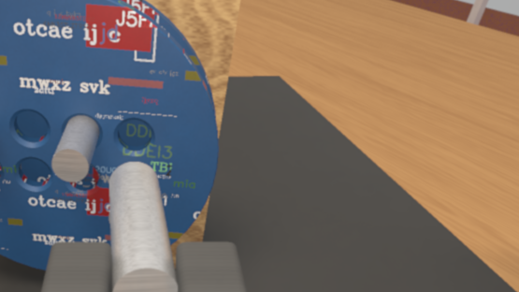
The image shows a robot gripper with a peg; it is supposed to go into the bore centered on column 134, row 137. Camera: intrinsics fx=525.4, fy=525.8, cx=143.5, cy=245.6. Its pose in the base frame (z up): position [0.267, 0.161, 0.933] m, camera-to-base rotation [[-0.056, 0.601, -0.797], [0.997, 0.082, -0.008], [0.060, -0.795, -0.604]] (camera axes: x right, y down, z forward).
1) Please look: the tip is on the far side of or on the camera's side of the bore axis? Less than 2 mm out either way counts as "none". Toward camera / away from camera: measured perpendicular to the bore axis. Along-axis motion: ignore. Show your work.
Tip at x=133, y=183, bore at x=134, y=137
Gap along the axis ≈ 62.1 mm
Pushed straight in, it lands at x=148, y=90
Its miss has a component of 49.0 px towards the camera
Scale that way ≈ 2.74 px/mm
Offset = 49.0 / 2.74 = 17.9 mm
=> Camera's side
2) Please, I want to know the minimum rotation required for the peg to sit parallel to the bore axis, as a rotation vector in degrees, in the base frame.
[0, 2, -7]
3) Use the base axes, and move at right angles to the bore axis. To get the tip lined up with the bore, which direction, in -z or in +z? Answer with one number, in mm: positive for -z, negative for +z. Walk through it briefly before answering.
Move right ≈ -2.1 mm, along [0.01, 1.00, -0.10]
Move away from the camera ≈ 17.9 mm, along [0.00, -0.10, -1.00]
z: -2.1 × -0.1 + 17.9 × -1.0 = -17.7 mm
=> 17.7
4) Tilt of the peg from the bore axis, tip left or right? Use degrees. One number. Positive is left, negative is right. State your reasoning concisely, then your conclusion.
Tip at x=133, y=183
30 mm back along its center line: x=141, y=258
If it were straight, that would be at x=122, y=261
The difference has a component of 19.1 px right
At about 5.12 px/mm, that's 19.1 / 5.12 = 3.7 mm
Its rear end leans asin(3.7 / 30) = 7° that way, so its tip points left
=> 7
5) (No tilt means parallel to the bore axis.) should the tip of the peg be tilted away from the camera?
no
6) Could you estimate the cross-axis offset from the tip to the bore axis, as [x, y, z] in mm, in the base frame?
[0.0, -3.8, -17.6]
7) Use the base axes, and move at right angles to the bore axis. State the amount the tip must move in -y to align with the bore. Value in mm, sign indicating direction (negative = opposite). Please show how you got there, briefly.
Move right ≈ -2.1 mm, along [0.01, 1.00, -0.10]
Move away from the camera ≈ 17.9 mm, along [0.00, -0.10, -1.00]
y: -2.1 × 1.0 + 17.9 × -0.1 = -3.9 mm
=> 3.9
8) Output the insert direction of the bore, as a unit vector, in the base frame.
[-1.00, 0.01, 0.00]
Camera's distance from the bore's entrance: 19.1 cm
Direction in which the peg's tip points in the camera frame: [-0.07, -0.58, 0.81]
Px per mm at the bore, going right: 2.8
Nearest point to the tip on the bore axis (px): x=116, y=241
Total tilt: 8 degrees
